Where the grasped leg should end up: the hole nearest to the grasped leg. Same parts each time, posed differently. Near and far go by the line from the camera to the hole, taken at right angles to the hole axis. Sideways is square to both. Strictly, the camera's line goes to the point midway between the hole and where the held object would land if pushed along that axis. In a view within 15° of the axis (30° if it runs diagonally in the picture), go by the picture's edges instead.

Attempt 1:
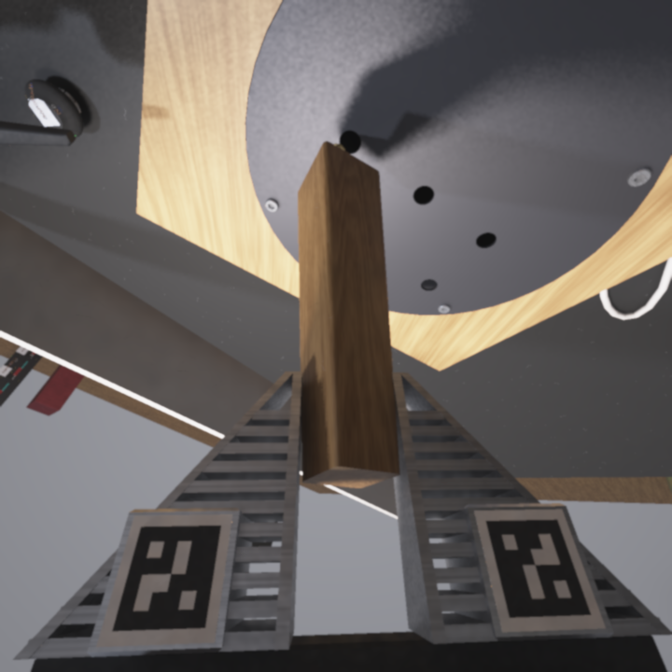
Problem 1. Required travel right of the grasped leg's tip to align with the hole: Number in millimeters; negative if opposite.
3.7
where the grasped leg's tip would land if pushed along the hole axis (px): (341, 141)

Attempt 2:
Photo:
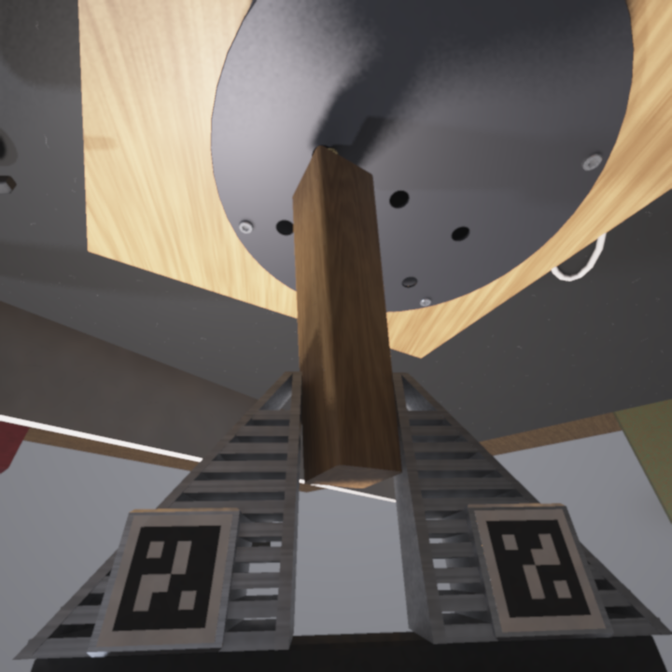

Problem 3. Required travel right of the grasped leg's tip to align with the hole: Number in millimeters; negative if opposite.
-2.7

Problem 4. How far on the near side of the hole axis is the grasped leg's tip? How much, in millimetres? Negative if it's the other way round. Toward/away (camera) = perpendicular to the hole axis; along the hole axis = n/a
1.2
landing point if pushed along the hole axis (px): (329, 153)

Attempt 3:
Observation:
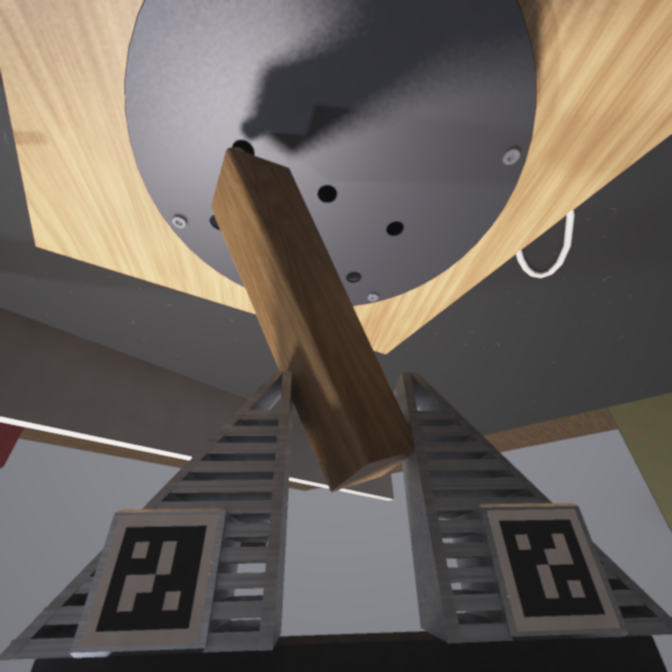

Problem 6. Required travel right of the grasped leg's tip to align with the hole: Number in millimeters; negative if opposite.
1.6

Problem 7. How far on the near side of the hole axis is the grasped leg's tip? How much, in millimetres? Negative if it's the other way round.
4.0
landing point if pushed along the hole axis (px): (242, 140)

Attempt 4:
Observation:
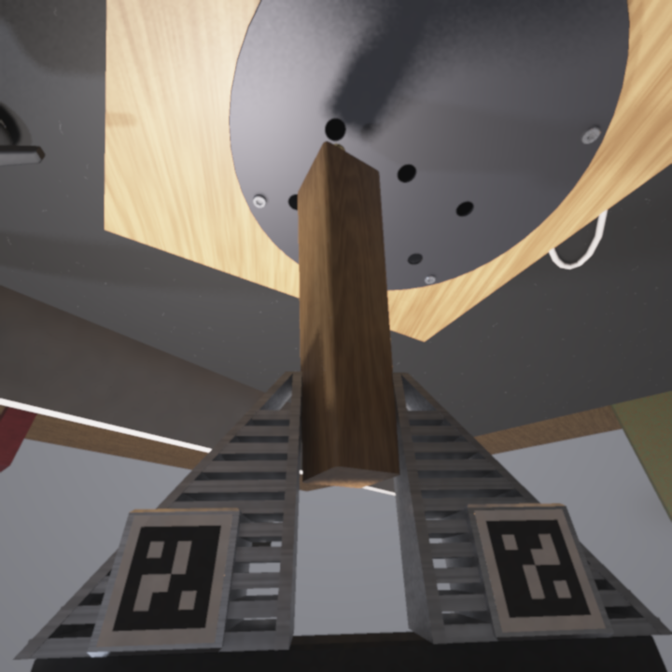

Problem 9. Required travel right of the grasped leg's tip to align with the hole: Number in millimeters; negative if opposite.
0.0

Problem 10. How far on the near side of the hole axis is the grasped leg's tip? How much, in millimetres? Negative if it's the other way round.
0.0
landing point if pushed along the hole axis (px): (335, 129)

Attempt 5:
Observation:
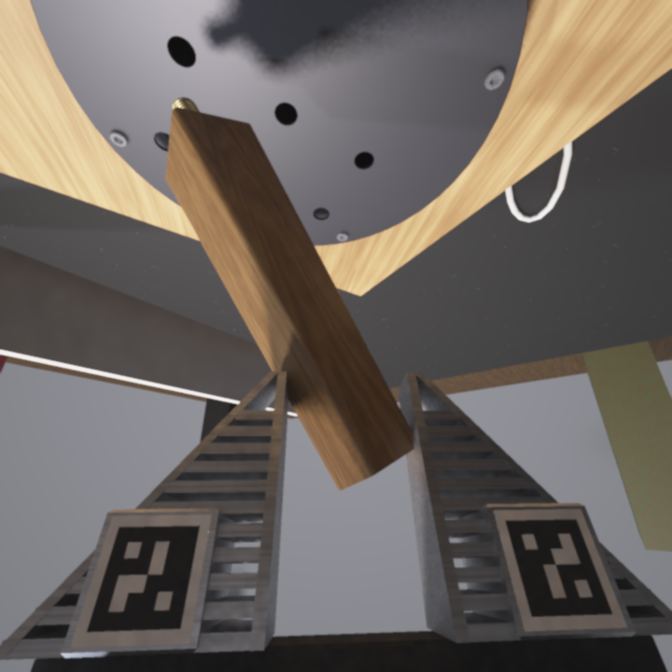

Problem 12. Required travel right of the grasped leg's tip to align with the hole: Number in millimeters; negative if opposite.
-5.5
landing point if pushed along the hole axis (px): (199, 59)

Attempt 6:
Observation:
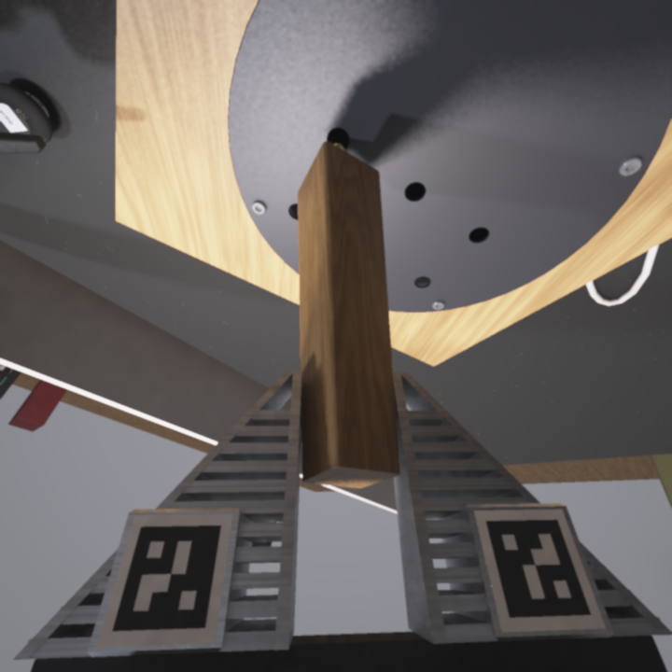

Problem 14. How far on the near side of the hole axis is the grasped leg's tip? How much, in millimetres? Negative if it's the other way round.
-2.3
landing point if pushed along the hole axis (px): (338, 146)
